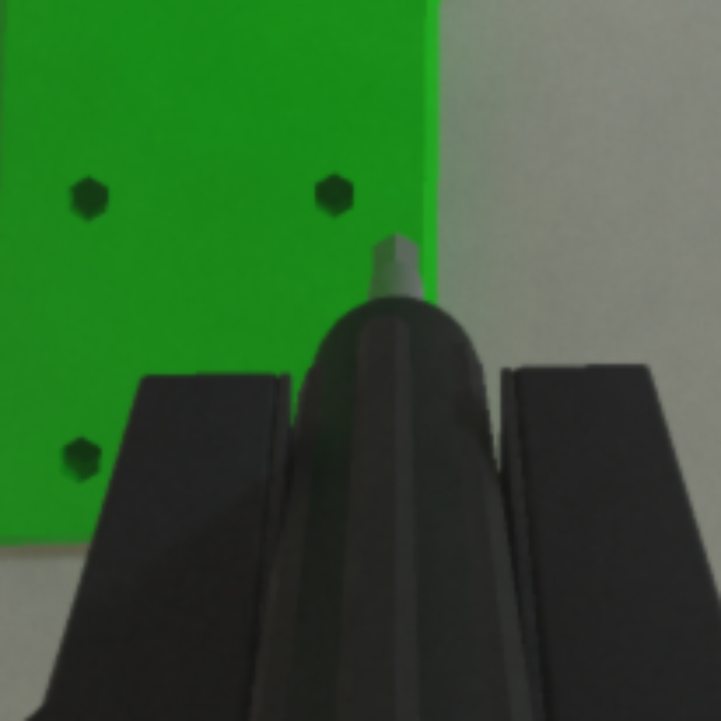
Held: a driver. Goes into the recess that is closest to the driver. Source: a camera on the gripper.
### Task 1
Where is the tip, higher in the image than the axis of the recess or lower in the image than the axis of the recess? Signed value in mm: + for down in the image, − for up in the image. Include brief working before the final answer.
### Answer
Tip at (395, 257), recess at (334, 195)
Gap along the axis ≈ 44.4 mm
Pushed straight in, it lands at (378, 154)
Its miss has a component of 40.0 px up in the image
Scale that way ≈ 8.3 px/mm
Offset = 40.0 / 8.3 = 4.8 mm
Answer: -4.8
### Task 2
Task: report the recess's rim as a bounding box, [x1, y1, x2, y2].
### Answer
[314, 173, 353, 217]
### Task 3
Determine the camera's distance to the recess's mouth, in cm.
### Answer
22.8 cm
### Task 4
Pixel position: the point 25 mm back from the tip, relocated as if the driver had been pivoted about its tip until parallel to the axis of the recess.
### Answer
(409, 342)
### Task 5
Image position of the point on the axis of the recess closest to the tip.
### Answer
(339, 309)
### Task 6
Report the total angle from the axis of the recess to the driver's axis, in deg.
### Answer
3
